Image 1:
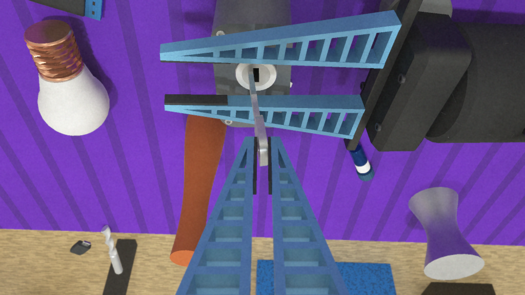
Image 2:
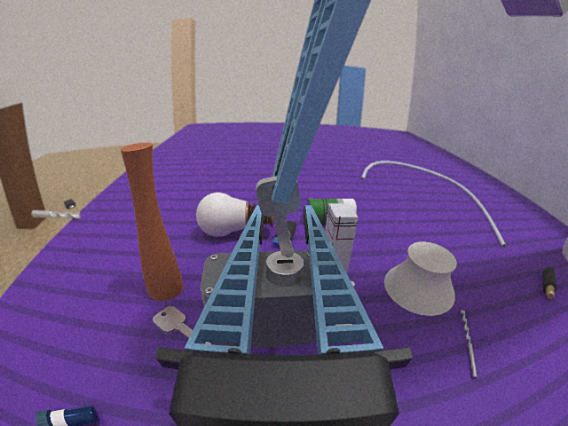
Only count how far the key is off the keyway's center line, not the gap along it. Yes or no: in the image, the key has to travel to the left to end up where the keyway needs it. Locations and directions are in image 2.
Yes
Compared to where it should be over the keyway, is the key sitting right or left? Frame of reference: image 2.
right
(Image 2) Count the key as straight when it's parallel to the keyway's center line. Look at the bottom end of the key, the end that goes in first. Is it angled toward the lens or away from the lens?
away
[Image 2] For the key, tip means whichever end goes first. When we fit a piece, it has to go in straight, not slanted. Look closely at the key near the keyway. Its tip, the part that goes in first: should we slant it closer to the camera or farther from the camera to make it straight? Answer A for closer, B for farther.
A
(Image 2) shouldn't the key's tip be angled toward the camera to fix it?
yes
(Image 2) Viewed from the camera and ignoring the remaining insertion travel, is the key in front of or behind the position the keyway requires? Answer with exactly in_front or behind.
behind
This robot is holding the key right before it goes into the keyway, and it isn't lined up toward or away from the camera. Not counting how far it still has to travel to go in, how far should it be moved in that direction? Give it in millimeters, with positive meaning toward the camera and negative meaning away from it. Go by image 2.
+3.2 mm
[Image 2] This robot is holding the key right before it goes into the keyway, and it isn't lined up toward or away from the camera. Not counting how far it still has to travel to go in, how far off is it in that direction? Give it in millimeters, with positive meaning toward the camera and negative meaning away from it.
-3.2 mm
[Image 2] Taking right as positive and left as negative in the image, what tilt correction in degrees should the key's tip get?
-9.7°
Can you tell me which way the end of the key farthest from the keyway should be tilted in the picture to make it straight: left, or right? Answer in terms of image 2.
Right
